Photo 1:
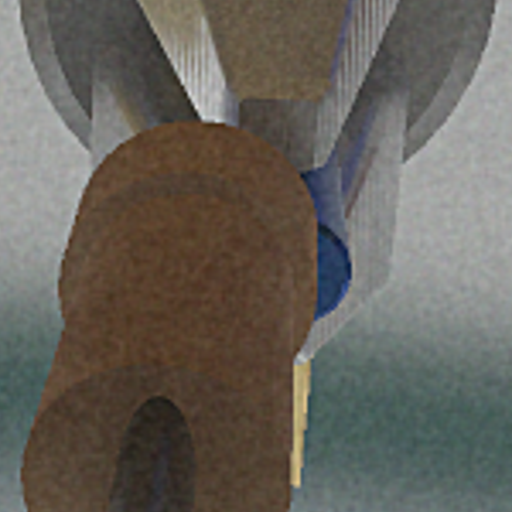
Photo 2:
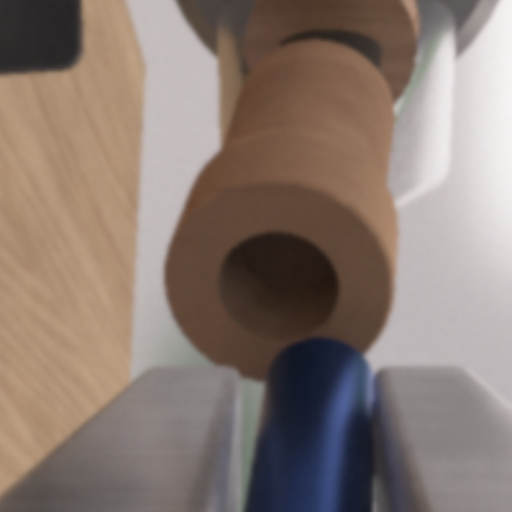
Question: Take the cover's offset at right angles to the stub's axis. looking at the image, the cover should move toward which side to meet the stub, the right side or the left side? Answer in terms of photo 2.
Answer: the right side

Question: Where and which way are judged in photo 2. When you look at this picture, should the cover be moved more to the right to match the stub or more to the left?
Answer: right

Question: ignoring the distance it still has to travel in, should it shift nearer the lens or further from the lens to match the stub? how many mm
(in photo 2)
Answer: further from the lens, 7 mm

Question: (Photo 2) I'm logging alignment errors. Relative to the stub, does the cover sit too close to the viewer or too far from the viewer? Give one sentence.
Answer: It sits too close to the viewer.

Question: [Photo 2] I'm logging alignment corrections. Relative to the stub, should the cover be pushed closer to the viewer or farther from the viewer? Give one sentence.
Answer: It should be pushed farther from the viewer.

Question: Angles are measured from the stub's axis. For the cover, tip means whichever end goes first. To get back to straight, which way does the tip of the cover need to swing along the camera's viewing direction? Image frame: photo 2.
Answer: Toward the camera

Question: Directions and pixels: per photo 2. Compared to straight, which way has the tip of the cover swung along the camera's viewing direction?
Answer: Away from the camera
